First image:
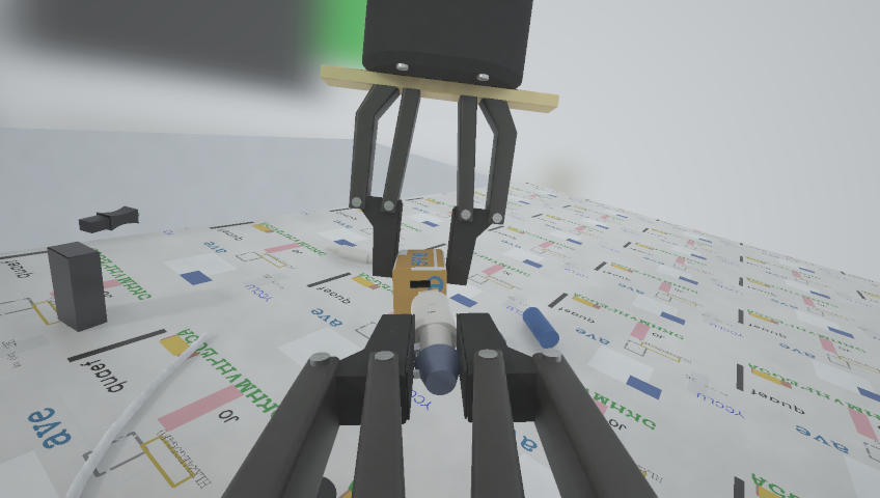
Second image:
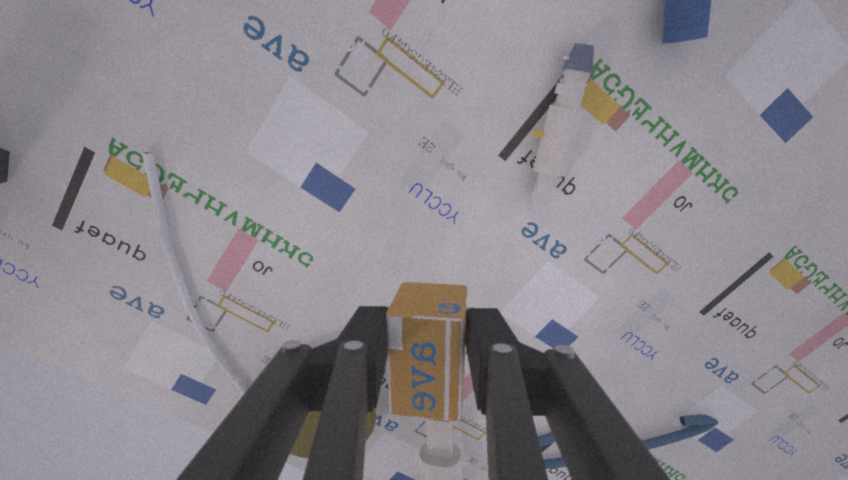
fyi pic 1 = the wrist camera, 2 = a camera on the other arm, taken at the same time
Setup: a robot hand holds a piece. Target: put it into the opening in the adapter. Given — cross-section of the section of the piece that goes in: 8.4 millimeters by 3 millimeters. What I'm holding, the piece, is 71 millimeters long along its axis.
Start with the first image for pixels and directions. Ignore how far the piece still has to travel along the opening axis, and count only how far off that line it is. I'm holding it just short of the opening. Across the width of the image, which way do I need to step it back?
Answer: To the left.

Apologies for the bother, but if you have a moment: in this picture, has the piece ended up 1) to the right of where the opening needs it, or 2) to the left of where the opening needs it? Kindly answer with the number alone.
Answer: 1

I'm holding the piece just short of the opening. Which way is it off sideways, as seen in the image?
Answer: Right.

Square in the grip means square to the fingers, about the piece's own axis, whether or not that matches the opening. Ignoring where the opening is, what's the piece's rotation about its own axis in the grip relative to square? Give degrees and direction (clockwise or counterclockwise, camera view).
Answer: 6° counterclockwise

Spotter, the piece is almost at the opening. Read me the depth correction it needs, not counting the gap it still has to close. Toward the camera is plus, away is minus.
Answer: +2 mm

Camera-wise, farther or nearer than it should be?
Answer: Farther

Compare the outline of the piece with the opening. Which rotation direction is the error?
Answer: Counterclockwise

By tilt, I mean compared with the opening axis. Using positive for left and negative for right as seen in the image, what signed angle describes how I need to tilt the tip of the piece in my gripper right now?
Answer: -2°
